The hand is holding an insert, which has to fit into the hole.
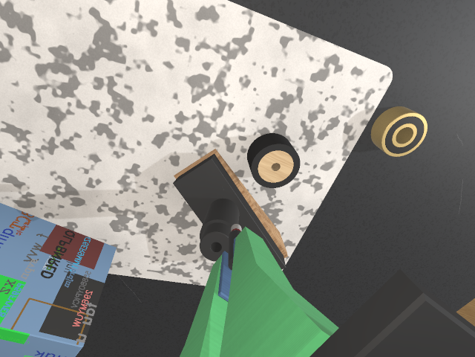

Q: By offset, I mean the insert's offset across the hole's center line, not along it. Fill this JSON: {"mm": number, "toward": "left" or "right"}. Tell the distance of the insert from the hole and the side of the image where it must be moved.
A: {"mm": 9.3, "toward": "left"}
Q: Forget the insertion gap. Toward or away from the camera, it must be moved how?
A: Away from the camera
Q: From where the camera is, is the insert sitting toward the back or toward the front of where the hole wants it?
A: front
